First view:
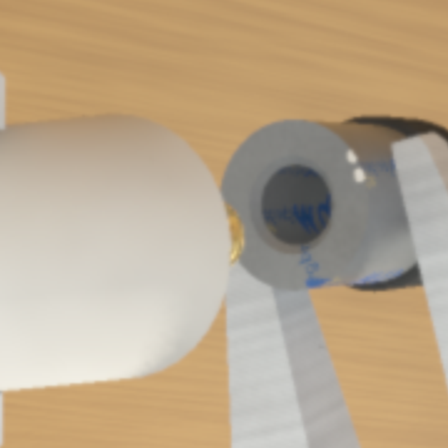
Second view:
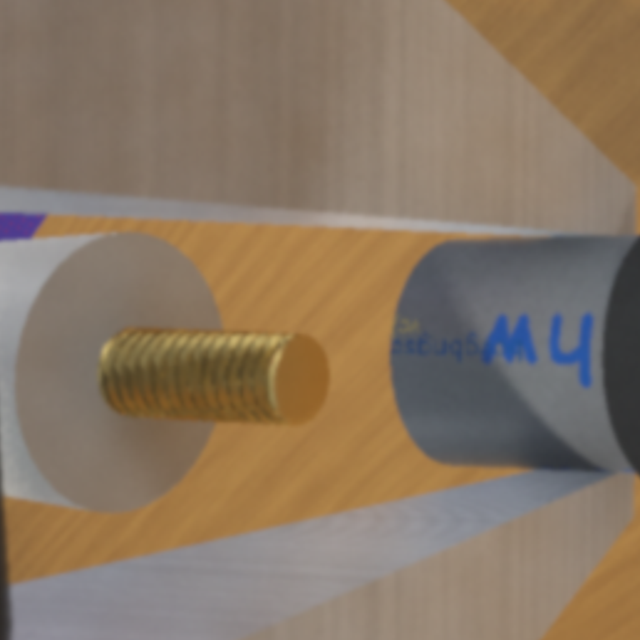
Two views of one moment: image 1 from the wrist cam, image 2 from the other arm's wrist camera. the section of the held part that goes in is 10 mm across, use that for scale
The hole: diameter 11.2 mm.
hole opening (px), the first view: (291, 205)
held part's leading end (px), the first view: (212, 235)
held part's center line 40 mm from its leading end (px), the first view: (23, 255)
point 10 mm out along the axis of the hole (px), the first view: (254, 205)
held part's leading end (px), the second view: (302, 379)
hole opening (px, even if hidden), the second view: (460, 352)
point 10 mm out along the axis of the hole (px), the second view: (379, 351)
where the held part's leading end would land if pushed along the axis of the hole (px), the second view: (442, 382)
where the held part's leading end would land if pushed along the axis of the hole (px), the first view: (278, 232)
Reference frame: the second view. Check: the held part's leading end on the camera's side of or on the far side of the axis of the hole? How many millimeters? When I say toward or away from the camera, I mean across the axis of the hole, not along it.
camera's side, 3.0 mm
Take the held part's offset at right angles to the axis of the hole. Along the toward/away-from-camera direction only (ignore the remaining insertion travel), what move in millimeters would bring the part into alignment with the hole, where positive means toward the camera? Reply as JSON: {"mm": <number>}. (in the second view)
{"mm": -3.0}
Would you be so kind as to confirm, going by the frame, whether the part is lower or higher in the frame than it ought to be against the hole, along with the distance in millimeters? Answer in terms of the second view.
Lower, 3.1 mm
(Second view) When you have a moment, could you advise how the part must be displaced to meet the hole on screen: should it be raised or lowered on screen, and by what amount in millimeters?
Raised, 3.1 mm
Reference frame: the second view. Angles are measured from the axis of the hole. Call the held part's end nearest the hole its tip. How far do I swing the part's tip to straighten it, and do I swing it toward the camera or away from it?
2°, toward the camera
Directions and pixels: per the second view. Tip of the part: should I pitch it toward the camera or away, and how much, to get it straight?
Toward, 2°
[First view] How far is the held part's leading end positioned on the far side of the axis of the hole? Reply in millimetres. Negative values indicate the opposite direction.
2.2
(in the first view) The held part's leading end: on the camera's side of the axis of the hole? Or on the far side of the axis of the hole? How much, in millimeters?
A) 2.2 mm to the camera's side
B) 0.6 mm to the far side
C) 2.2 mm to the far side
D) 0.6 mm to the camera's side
C
